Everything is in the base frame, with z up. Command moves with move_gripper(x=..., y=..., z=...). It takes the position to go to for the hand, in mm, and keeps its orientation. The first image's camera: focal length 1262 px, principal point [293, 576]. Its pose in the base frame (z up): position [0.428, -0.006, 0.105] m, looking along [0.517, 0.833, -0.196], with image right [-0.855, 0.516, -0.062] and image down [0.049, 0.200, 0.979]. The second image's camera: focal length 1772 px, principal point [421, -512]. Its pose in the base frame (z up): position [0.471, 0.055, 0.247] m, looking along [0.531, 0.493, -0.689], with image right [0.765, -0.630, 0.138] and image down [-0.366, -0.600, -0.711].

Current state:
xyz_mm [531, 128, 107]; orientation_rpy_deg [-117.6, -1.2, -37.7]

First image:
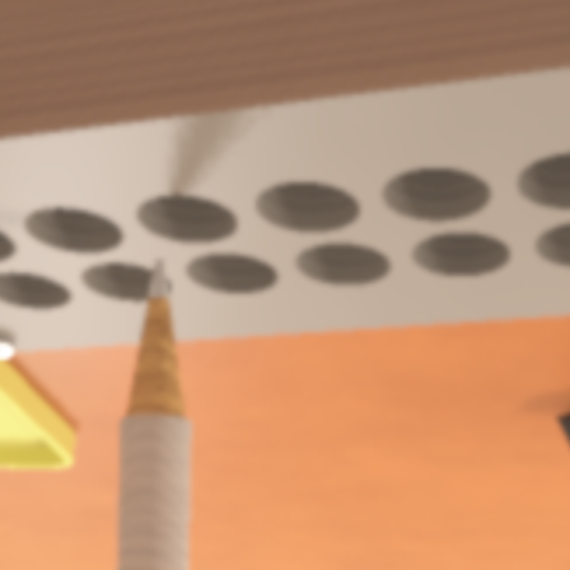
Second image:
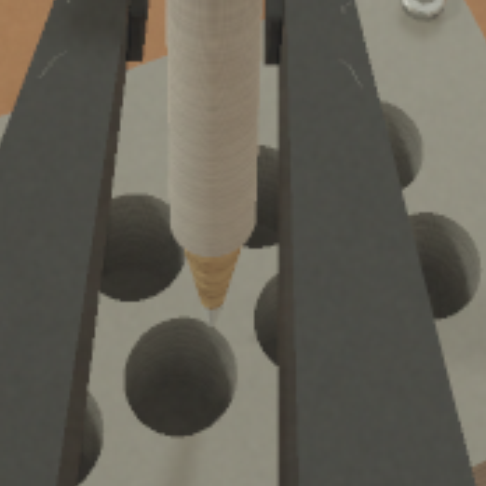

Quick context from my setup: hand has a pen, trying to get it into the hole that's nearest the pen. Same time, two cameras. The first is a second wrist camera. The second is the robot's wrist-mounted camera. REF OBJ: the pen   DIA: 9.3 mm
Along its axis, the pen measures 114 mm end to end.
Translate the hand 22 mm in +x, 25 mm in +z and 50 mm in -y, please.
move_gripper(x=553, y=78, z=132)
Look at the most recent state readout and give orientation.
[-117.6, -1.2, -37.7]
